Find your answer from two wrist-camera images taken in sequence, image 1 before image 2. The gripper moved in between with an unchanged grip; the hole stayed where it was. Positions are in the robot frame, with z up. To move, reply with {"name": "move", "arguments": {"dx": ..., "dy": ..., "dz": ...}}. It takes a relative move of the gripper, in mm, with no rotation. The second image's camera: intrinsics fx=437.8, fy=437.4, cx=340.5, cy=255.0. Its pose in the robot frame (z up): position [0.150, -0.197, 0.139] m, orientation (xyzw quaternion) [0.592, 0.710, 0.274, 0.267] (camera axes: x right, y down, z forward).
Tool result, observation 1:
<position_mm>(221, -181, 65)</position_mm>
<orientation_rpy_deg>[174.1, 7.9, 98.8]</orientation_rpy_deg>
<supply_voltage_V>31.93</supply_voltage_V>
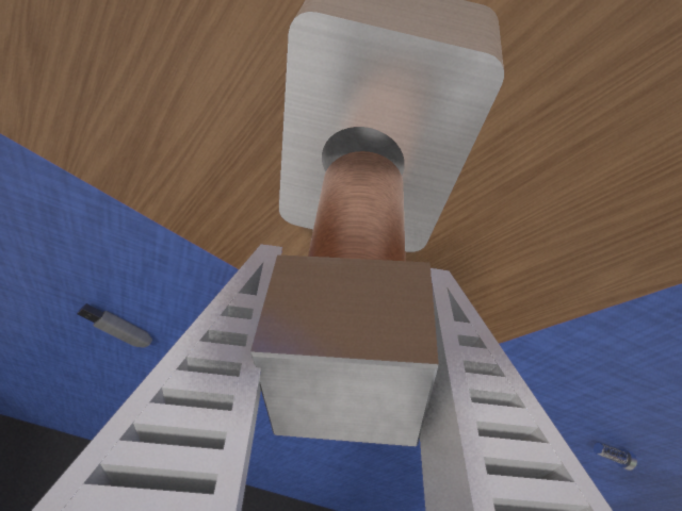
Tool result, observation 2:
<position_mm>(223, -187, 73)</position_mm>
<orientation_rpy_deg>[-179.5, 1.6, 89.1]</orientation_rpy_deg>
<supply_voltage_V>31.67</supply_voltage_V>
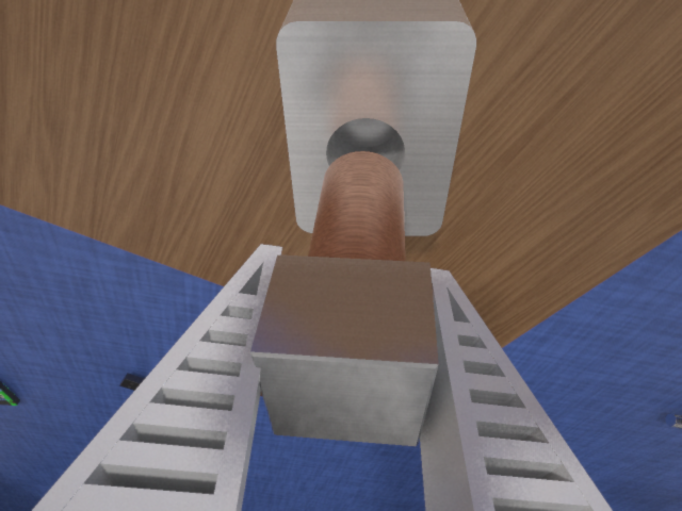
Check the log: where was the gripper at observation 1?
(221, -181, 65)

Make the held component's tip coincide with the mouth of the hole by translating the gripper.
{"name": "move", "arguments": {"dx": -5, "dy": 0, "dz": -10}}
